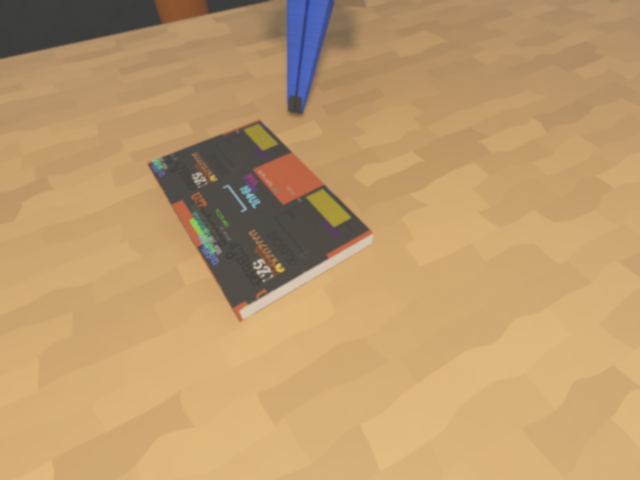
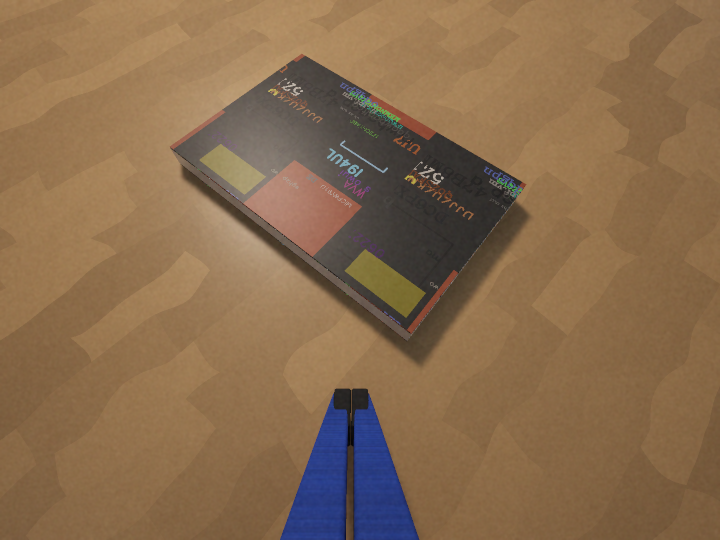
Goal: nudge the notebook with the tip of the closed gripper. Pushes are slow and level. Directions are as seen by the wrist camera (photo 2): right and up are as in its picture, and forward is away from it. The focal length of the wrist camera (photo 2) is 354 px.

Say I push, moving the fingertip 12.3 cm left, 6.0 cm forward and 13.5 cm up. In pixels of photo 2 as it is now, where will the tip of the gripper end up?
(122, 102)

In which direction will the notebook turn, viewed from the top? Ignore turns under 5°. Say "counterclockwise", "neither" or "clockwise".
neither
